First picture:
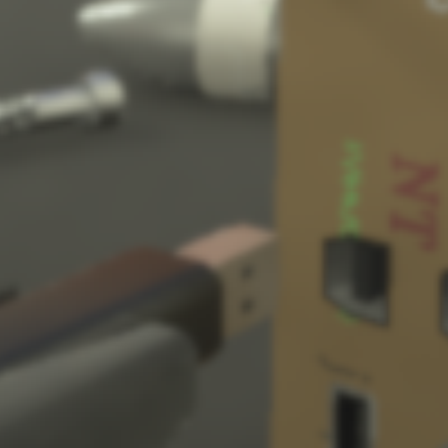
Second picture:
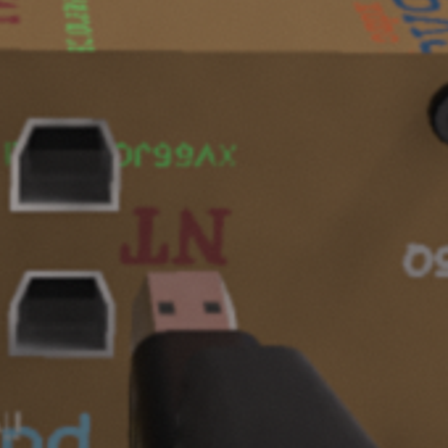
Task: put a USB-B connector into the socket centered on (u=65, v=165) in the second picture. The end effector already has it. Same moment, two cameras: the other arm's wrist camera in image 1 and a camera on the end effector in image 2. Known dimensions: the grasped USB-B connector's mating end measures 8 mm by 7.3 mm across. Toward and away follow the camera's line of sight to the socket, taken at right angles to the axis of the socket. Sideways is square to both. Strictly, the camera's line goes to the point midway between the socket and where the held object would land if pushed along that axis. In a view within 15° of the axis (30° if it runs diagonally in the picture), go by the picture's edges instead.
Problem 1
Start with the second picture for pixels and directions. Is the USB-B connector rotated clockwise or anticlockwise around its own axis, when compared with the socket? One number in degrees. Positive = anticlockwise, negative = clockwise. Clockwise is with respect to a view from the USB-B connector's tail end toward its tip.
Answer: 1
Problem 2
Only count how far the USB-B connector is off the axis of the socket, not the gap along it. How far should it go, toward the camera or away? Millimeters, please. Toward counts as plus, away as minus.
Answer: +3.6 mm
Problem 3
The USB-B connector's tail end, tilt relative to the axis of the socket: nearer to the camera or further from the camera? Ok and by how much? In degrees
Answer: 2 degrees further
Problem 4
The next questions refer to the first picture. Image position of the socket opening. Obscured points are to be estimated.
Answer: [356, 276]
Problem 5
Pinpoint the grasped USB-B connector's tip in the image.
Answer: [250, 264]
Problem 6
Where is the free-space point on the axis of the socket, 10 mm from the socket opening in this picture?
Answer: [302, 303]
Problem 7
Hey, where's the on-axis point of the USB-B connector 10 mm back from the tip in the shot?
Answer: [189, 294]
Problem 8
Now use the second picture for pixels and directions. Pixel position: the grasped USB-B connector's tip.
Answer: [181, 309]
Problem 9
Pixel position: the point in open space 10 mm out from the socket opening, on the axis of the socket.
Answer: [69, 214]
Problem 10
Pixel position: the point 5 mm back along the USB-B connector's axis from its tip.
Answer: [187, 343]
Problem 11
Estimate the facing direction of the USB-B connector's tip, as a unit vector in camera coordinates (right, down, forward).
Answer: [-0.03, -0.44, 0.90]
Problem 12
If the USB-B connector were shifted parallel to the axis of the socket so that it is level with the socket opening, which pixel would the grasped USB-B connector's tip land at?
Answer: [159, 189]
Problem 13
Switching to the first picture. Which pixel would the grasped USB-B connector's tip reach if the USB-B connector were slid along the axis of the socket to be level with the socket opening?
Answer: [377, 207]
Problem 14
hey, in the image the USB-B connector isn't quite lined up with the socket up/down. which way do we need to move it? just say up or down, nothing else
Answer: down
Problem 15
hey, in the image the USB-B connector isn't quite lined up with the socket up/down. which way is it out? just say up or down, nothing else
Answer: up
